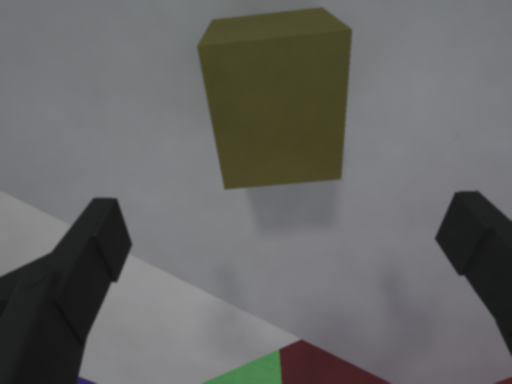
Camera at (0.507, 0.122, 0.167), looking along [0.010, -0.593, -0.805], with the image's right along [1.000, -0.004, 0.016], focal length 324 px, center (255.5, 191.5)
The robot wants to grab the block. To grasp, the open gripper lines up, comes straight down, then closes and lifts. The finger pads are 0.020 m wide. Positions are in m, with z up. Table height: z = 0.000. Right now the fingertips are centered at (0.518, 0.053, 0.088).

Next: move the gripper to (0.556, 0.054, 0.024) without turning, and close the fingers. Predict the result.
A finger hits the block on the way in.

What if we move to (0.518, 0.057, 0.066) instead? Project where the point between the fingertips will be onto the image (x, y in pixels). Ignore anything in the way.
(280, 171)

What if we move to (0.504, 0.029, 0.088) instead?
(244, 267)
